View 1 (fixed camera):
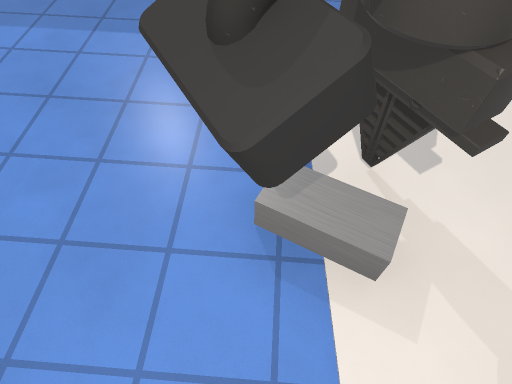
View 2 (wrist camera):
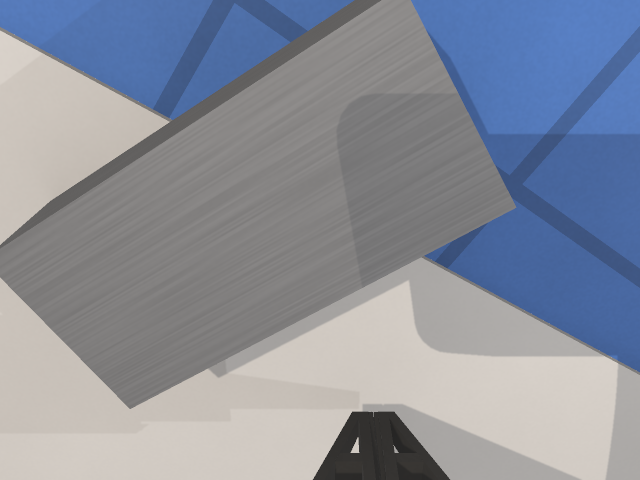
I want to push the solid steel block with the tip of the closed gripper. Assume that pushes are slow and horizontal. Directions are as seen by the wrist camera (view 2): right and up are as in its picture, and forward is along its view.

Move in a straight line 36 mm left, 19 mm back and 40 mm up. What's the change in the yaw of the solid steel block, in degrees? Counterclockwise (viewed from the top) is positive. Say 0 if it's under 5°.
-34

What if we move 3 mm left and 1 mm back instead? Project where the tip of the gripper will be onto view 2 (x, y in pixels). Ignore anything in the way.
(357, 421)

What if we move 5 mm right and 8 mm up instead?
(396, 381)
